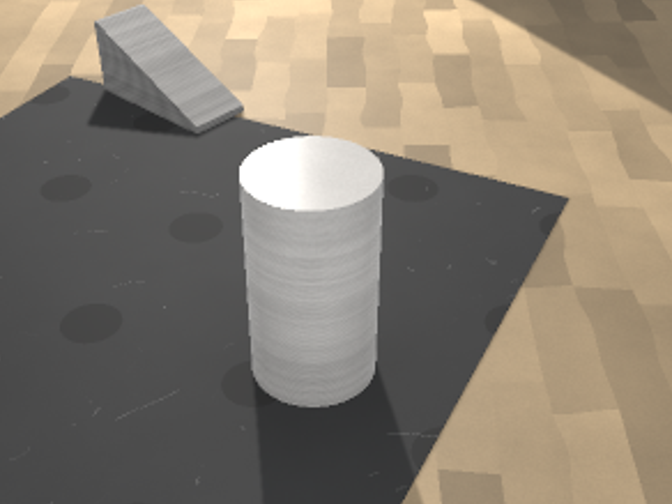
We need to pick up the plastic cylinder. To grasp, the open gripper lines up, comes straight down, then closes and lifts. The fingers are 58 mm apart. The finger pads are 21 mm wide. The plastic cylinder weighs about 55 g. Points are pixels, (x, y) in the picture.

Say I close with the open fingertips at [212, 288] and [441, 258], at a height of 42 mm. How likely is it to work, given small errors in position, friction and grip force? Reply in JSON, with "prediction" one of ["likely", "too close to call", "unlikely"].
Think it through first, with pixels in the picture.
Way in: clear.
The fingers overlap it by 22 mm from their tips.
Width at the pads: 34 mm
Once gripped, the pads press on it about 10° from head-on.
Weight: about 55 g
Center of mass: [312, 274], 11 mm horizontally from the middle of where it's gripped
The pads can hold that.
Answer: {"prediction": "likely"}
